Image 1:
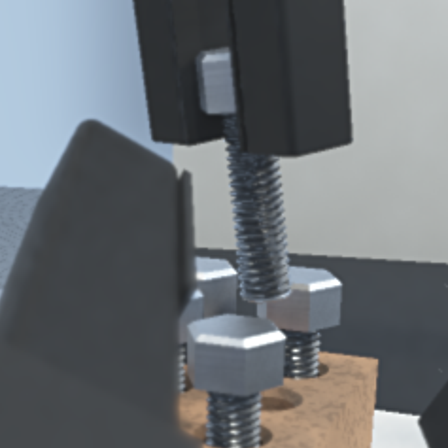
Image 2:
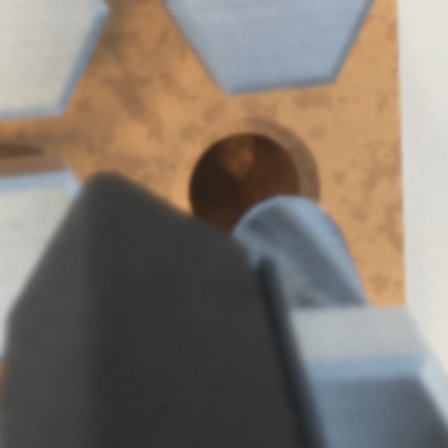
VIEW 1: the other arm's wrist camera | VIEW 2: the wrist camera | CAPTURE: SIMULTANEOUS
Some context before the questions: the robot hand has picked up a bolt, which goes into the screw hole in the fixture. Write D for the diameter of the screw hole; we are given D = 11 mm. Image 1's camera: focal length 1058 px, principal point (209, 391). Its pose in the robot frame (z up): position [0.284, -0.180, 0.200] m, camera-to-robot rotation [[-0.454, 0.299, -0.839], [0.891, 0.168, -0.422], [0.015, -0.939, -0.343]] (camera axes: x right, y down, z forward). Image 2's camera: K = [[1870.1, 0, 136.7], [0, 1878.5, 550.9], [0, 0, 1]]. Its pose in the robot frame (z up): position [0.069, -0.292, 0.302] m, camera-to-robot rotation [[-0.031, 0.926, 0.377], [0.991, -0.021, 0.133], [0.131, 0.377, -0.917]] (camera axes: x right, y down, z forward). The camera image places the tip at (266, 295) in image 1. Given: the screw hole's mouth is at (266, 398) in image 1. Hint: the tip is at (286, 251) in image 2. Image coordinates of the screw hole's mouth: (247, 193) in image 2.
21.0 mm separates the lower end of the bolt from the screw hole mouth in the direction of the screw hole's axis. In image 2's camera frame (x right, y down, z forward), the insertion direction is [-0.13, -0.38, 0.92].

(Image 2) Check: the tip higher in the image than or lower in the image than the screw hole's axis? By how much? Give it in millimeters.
lower, 1 mm
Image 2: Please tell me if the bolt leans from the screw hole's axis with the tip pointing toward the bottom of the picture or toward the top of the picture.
up
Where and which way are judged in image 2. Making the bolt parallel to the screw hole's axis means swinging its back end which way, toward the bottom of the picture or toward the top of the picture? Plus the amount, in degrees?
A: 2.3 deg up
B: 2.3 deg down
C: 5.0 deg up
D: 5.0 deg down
C
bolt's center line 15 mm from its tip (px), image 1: (258, 217)
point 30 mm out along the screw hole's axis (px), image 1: (272, 248)
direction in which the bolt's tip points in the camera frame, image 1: [0.12, 0.92, 0.37]
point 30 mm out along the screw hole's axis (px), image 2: (316, 269)
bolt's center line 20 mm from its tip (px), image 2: (312, 336)
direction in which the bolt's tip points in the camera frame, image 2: [-0.03, -0.46, 0.89]
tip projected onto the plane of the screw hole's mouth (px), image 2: (241, 200)
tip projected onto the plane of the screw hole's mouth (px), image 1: (263, 398)
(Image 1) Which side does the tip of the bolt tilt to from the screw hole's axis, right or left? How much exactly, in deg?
right, 7.3 deg
